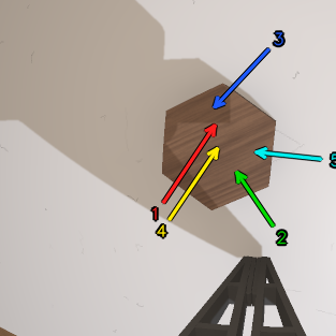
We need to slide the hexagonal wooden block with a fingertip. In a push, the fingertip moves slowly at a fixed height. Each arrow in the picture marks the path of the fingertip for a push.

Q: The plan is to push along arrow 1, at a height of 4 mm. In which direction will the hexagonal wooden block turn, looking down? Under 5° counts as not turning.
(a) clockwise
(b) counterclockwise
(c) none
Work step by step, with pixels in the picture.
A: The push goes from (163, 202) to (214, 125).
In the picture, it goes mostly up.
The center of mass is at (220, 146).
The push's line passes left of the center of mass.
Pushing up, left of the center of mass, turns it clockwise.
Answer: a
